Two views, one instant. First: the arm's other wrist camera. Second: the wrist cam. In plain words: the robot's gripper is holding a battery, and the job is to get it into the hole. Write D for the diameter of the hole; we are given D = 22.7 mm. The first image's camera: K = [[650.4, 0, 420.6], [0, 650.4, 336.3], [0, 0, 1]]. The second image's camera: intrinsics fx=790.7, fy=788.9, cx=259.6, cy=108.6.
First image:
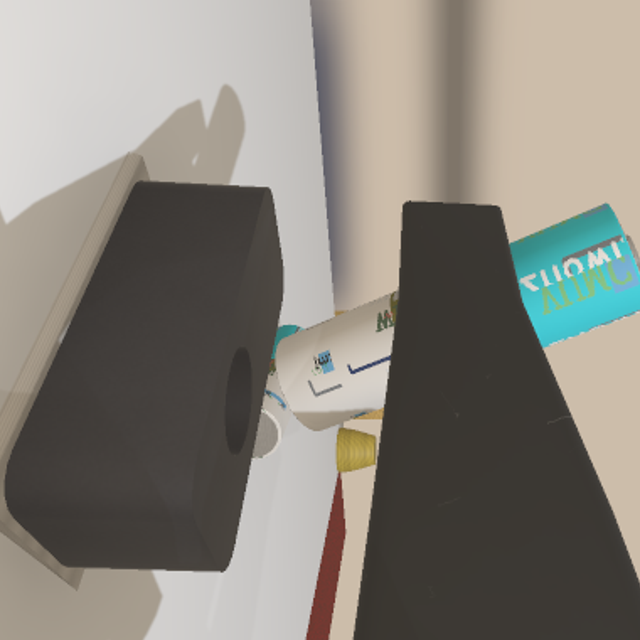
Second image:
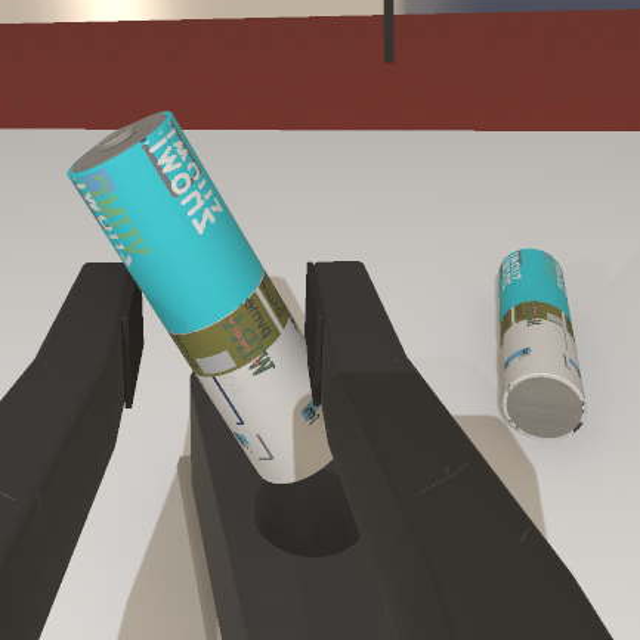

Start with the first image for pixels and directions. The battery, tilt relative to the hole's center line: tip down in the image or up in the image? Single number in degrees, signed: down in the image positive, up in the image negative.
22
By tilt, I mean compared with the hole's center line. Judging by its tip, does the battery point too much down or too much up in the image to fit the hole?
down
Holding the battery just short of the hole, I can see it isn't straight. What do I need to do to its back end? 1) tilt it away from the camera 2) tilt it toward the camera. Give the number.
1
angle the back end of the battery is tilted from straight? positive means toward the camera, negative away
+20°
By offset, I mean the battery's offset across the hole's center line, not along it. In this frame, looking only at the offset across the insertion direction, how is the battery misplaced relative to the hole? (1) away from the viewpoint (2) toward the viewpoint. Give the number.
1
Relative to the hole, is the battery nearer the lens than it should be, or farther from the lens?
Farther
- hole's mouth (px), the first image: [239, 400]
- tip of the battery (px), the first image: [302, 384]
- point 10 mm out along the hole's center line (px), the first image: [288, 402]
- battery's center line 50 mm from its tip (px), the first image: [526, 295]
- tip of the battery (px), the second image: [303, 441]
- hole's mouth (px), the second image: [309, 509]
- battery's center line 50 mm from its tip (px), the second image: [175, 233]
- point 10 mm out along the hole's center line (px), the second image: [311, 466]
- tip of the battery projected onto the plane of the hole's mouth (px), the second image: [301, 492]
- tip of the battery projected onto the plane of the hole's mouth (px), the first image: [243, 381]
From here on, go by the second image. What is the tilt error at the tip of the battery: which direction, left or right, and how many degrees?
Right, 29°
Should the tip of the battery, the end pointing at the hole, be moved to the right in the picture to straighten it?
No
